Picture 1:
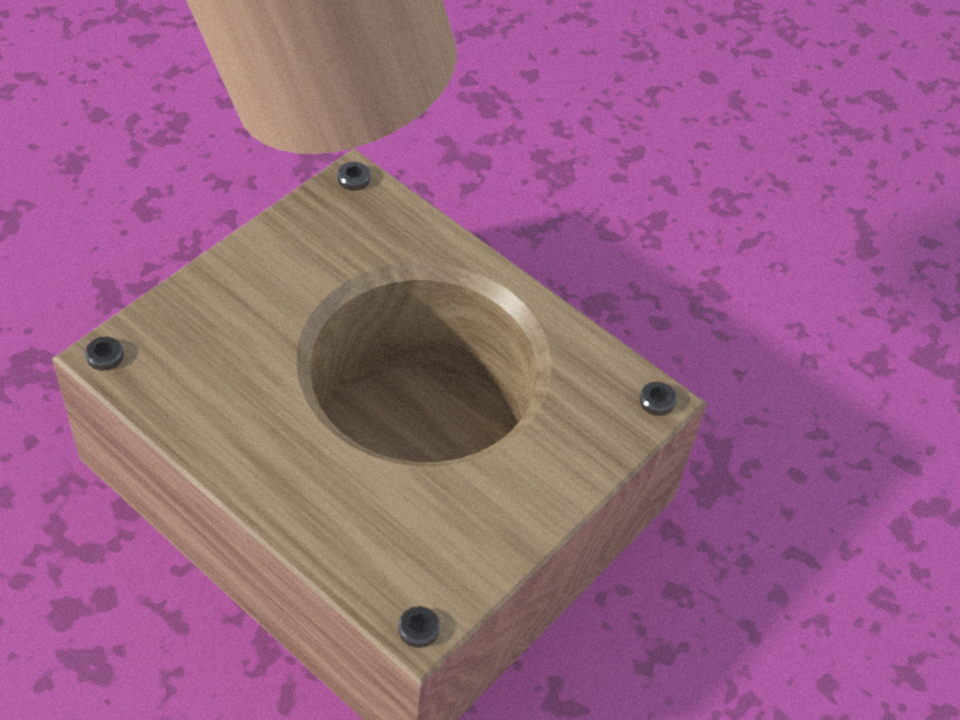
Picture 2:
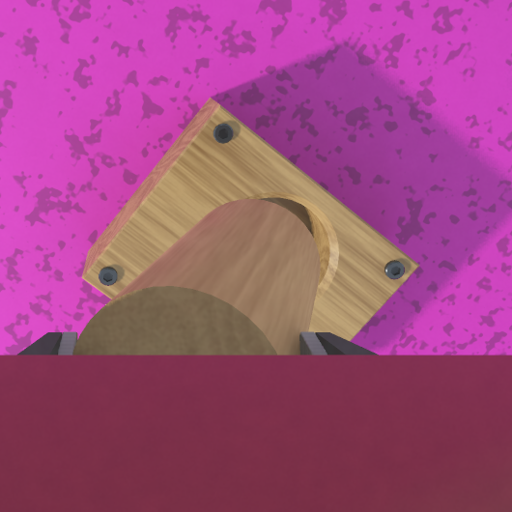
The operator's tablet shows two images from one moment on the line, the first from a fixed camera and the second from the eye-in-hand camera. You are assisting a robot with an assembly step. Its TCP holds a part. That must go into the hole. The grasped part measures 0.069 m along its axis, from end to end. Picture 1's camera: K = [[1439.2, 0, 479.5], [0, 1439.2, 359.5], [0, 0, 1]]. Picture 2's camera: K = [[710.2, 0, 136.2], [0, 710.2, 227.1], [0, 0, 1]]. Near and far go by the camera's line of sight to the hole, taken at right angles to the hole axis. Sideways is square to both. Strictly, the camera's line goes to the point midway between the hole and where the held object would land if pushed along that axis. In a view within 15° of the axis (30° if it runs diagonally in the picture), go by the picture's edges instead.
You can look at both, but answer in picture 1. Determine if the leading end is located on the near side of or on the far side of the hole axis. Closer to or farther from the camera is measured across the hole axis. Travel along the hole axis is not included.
far side
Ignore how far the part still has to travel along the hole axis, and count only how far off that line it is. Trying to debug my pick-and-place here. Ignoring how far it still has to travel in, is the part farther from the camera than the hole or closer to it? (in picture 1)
Farther
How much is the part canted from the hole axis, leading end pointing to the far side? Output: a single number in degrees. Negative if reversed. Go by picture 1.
-4
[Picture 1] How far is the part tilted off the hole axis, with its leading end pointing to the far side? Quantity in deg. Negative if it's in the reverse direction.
-4
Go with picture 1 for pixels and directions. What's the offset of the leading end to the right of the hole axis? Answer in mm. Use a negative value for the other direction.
-12
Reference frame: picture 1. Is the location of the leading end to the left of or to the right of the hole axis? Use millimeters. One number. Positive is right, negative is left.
-12
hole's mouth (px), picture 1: (424, 358)
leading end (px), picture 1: (346, 75)
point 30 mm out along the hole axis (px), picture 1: (434, 224)
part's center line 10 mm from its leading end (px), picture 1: (323, 13)
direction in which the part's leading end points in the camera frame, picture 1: [0.22, 0.64, 0.74]
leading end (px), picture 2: (251, 265)
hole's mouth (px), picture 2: (271, 257)
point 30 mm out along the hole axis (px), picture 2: (294, 293)
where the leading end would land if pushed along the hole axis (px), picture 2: (226, 217)
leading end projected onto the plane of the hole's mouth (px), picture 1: (346, 290)
